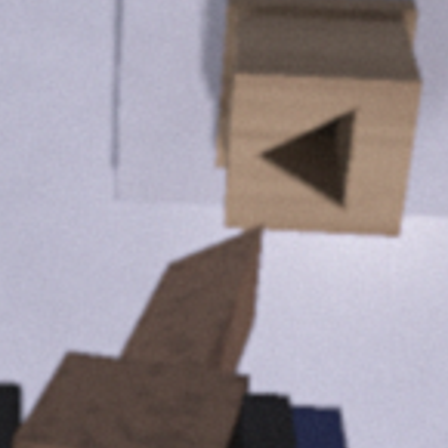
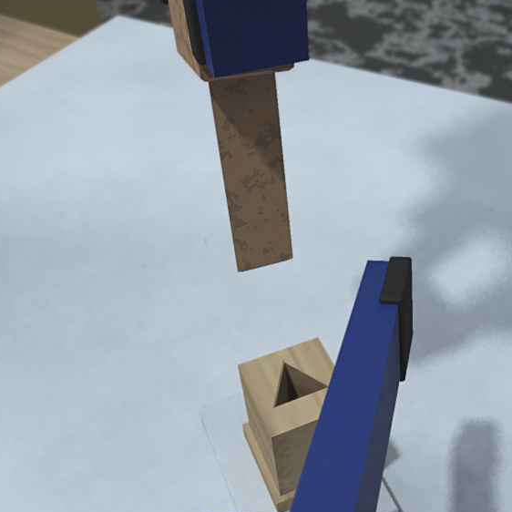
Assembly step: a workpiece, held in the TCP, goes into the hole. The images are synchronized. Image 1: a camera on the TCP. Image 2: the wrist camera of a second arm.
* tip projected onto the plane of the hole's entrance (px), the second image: (273, 354)
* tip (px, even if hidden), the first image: (230, 267)
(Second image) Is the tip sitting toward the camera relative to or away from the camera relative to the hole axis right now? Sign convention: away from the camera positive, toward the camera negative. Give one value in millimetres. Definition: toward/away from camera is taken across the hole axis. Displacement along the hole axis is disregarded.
13
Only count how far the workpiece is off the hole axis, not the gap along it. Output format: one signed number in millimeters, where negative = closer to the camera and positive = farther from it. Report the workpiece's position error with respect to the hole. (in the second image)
13
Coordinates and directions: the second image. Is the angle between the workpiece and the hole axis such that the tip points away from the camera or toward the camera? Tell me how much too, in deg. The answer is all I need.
toward, 9°
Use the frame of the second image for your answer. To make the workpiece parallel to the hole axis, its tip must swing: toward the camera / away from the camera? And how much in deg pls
away, 9°
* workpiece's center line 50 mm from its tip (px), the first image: (160, 427)
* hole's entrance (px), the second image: (296, 384)
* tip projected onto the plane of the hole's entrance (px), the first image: (233, 165)
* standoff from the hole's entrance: 40 mm
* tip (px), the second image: (260, 259)
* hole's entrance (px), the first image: (319, 158)
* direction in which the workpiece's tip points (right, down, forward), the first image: [0.27, -0.48, 0.83]
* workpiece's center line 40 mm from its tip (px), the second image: (242, 119)
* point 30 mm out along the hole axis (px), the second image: (289, 316)
